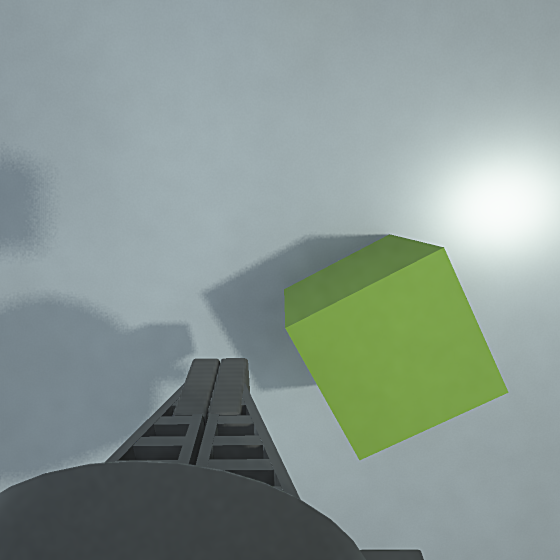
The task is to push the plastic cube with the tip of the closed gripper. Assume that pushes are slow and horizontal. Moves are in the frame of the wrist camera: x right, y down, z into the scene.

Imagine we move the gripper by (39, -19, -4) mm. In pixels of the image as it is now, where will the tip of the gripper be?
(333, 324)

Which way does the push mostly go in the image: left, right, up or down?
right

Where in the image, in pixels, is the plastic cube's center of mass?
(376, 331)

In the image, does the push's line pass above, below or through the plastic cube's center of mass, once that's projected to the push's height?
Above it

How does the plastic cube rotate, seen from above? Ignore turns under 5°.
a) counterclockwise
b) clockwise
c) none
b
